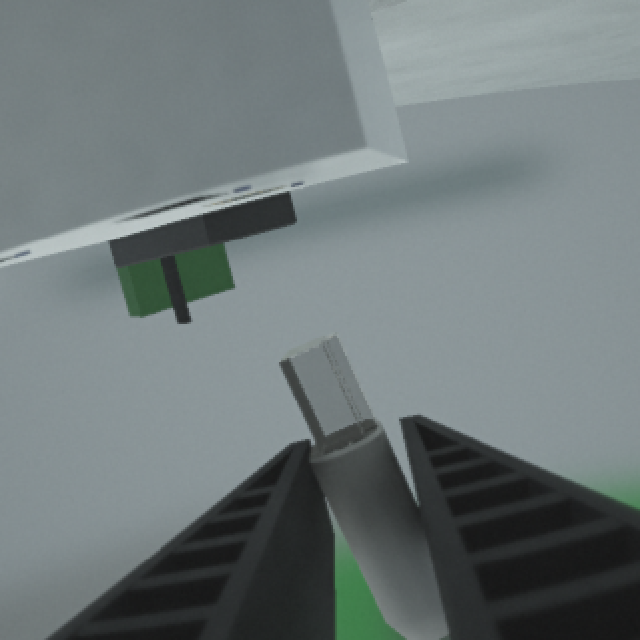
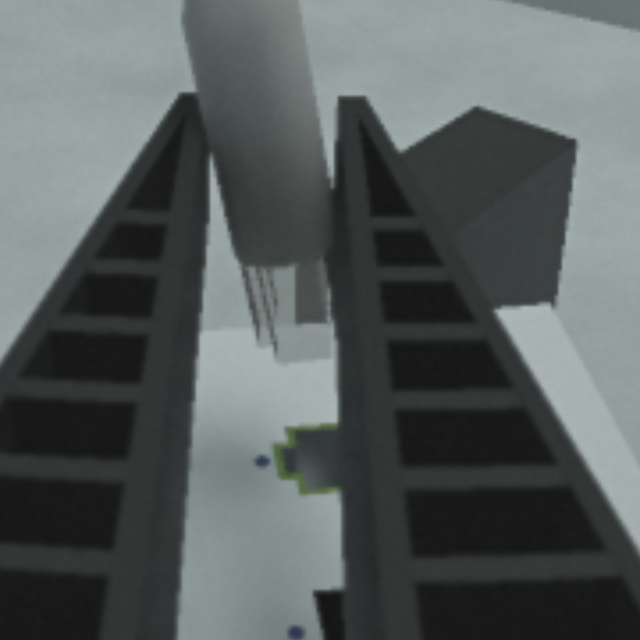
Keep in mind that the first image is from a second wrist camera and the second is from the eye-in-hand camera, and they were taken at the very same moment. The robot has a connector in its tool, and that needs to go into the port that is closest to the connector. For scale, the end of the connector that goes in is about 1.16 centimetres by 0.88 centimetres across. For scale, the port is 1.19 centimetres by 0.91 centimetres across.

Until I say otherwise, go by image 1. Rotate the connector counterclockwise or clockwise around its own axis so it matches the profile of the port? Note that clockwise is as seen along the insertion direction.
counterclockwise

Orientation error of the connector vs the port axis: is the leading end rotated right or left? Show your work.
Leading end at x=302, y=347
50 mm back along its center line: x=430, y=625
If it were straight, that would be at x=377, y=627
The difference has a component of 49.6 px right
At about 6.01 px/mm, that's 49.6 / 6.01 = 8.3 mm
Its back end leans asin(8.3 / 50) = 10° that way, so its leading end points left
Final answer: left

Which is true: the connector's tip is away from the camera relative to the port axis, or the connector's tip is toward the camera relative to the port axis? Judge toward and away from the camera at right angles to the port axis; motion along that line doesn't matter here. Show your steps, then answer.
Image 1: leading end at x=302, y=347, port at x=243, y=196
Image 2: leading end at x=304, y=330, port at x=325, y=457
Let g be the gap along the axis, d the offset away from image 1's camera, and s the offset to the right in image 1
s ≈ 3.0 mm
In image 1 it looks 23.6 mm out along the axis: 1.0 g + 0.03 d = 23.6
In image 2 it looks 15.2 mm out along the axis: 0.75 g + 0.66 d + 0.04 s = 15.2
Solving: g = 23.7 mm, d = -4.1 mm
Final answer: toward

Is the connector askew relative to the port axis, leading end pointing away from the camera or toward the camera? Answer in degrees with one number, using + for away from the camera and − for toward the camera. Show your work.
If it were straight, the connector would be seen about 101° from end-on
It's seen about 95° from end-on
Its back end leans 101 - 95 = 6° toward the camera, so its leading end points away from the camera
Final answer: 6

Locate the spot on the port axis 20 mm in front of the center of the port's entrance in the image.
x=276, y=324

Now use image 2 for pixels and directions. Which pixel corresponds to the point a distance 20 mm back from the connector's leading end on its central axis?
x=277, y=196

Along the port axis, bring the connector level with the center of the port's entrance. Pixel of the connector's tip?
x=300, y=476

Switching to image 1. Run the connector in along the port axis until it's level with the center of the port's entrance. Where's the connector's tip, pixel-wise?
x=262, y=190

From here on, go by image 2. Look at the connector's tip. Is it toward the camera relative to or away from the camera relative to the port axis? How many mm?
toward, 4.0 mm

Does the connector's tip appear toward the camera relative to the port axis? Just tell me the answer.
yes
